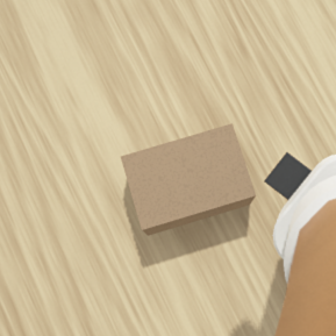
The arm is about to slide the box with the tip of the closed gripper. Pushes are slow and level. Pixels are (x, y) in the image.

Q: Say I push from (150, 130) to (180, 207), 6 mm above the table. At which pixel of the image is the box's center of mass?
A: (188, 181)

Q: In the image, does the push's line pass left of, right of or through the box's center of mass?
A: Left of it

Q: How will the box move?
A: It slides, and turns counterclockwise by about 55° (seen from above).
